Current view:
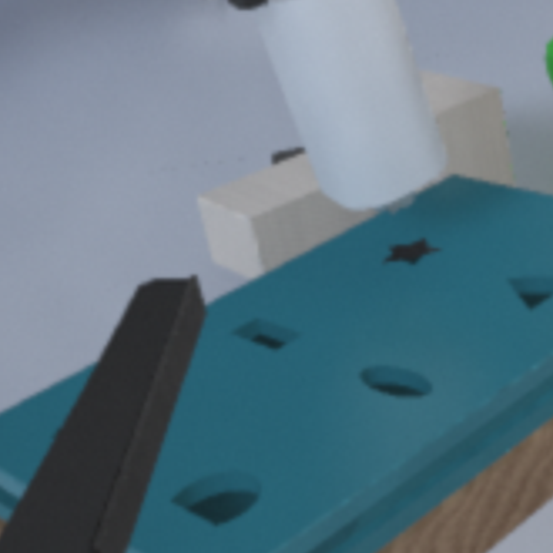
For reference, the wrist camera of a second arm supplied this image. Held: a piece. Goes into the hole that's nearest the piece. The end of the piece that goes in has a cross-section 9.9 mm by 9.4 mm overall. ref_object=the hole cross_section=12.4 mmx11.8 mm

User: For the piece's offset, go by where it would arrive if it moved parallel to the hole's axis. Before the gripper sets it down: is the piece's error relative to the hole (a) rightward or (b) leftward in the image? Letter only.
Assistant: b
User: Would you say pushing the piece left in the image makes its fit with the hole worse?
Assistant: Yes
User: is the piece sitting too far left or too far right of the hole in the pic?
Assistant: too far left
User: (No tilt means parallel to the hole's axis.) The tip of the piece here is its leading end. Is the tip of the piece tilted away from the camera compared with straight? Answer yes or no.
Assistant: yes
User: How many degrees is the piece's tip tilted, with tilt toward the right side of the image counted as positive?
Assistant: 8°
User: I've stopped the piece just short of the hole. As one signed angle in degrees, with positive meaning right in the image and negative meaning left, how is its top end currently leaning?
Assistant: -8°
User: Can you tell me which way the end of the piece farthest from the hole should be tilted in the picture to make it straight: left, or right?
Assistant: Right
